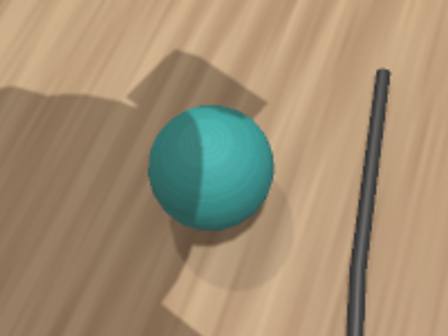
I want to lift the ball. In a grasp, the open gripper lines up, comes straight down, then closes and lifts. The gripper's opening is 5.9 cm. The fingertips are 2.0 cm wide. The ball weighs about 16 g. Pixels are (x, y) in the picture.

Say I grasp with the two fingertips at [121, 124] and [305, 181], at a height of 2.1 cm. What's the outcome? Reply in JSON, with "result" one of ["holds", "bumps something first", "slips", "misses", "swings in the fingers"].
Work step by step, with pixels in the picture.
Way in: clear.
The fingers overlap it by 1.6 cm from their tips.
Width at the pads: 3.5 cm
Once gripped, the pads press on it about 10° from head-on.
Weight: about 16 g
Center of mass: [211, 167], 0.3 cm horizontally from the middle of where it's gripped
The pads can hold that.
Answer: {"result": "holds"}
